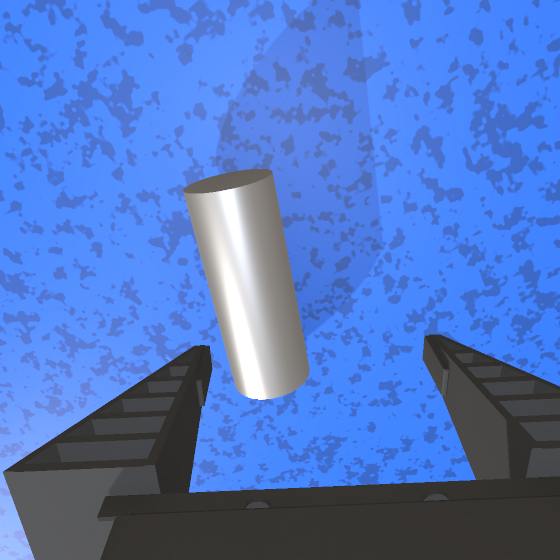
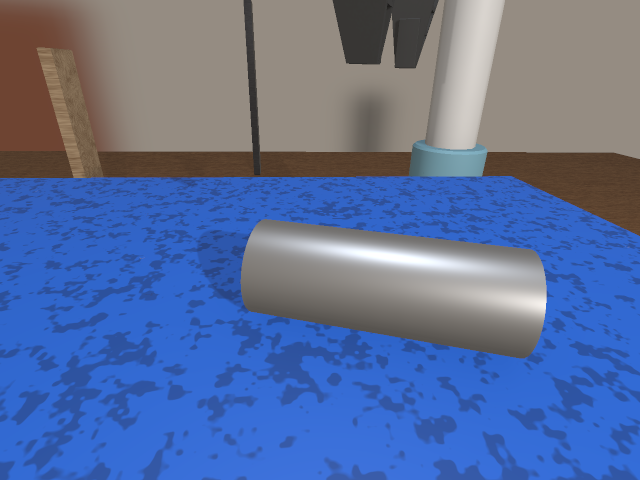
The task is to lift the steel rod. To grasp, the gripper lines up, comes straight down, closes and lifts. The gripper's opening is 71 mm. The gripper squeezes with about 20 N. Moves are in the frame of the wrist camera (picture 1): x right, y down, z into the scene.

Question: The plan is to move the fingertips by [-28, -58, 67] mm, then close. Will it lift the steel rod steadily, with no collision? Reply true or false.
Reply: false
